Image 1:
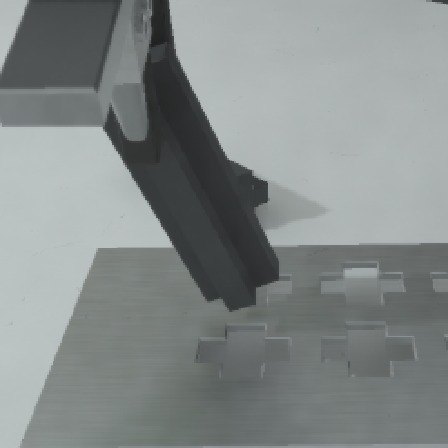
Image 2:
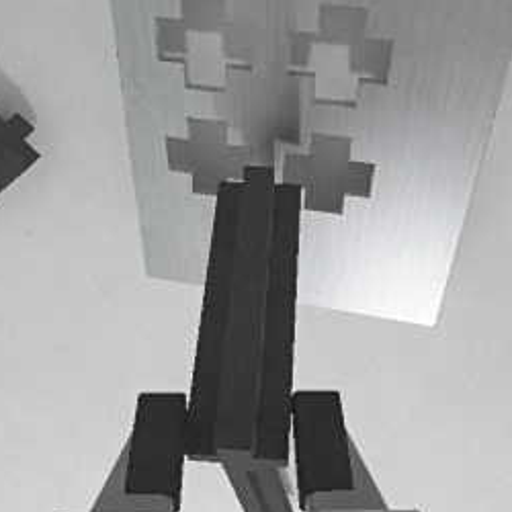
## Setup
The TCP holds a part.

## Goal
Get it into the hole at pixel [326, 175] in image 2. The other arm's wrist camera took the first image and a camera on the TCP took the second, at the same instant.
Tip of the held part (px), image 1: (244, 283)
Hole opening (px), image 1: (243, 349)
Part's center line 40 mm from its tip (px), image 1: (176, 160)
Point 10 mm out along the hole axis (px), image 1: (241, 317)
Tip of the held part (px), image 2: (260, 190)
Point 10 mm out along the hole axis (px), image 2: (321, 197)
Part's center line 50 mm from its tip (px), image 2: (243, 384)
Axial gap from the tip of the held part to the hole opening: 10.5 mm
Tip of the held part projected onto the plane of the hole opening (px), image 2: (269, 168)
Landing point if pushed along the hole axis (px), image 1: (246, 316)

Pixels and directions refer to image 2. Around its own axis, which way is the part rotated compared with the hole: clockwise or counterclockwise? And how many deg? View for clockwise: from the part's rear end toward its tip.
0°

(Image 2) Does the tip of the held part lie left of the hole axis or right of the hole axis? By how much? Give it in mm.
Left, 14.9 mm

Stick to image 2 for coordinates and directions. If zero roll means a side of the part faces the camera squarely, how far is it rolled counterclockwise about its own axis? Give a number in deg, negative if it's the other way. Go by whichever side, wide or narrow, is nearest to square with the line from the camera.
5

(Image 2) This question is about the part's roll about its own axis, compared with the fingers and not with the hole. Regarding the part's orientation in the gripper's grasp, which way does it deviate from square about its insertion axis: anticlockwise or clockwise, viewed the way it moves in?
Anticlockwise

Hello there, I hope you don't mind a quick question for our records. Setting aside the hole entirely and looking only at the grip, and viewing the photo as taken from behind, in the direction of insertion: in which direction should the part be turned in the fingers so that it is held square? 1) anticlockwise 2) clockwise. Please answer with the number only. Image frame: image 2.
2

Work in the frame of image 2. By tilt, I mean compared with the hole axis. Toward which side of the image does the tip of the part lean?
Left

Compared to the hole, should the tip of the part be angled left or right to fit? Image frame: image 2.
Right.

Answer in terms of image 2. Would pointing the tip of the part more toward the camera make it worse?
Yes

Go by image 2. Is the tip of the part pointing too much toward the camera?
Yes

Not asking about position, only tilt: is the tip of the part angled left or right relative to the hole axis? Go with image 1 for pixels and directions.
Right
